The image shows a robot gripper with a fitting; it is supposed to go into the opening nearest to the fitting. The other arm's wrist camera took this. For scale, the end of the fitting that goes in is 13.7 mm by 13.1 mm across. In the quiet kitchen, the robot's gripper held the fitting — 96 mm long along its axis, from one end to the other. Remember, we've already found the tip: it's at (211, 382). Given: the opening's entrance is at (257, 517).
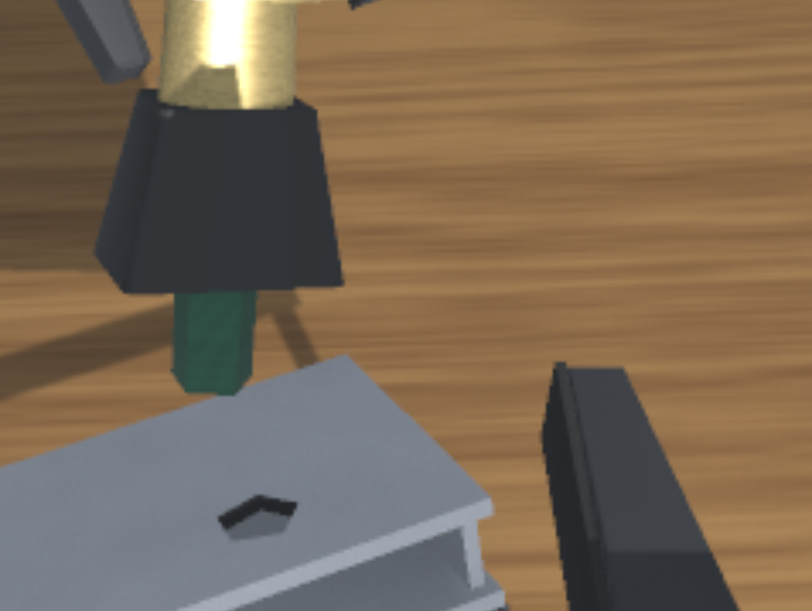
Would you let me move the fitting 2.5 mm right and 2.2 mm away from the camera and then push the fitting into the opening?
No. Swing the fitting's rear end 15° left and 3° towards the camera, pivoting on its tip. Then make that move, and slide it straight in.

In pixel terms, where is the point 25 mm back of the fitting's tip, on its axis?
(218, 239)

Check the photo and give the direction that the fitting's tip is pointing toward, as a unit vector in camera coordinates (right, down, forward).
[-0.08, 0.90, 0.42]

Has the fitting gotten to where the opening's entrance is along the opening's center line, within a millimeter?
no

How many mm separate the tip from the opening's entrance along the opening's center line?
29.8 mm

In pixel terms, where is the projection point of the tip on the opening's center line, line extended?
(223, 373)

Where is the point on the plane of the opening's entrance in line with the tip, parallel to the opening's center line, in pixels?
(245, 526)
